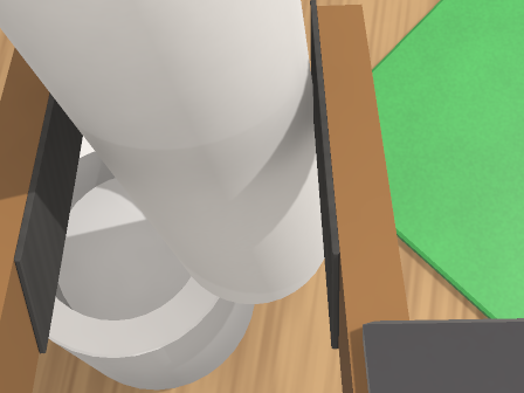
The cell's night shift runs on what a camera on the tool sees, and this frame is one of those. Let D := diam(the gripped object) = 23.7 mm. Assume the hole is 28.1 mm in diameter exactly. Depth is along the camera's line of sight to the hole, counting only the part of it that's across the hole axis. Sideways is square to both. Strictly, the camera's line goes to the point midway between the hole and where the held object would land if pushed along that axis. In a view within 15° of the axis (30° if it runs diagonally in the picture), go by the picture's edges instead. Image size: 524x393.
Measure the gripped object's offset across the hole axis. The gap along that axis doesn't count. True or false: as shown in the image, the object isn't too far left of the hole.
True
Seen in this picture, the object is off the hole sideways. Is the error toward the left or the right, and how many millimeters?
Toward the right, 19.0 mm
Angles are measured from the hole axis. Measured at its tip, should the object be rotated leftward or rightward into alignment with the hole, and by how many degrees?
Leftward, 2°
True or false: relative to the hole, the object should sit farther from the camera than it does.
True
